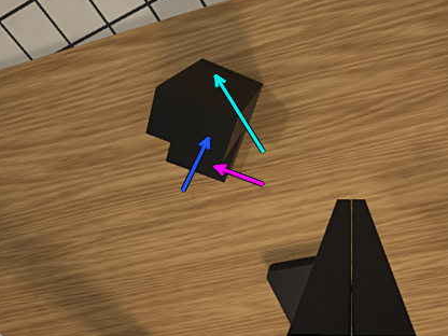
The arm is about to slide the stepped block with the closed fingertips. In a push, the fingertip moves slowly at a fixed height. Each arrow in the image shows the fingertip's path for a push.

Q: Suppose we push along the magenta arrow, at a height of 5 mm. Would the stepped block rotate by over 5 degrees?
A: Yes
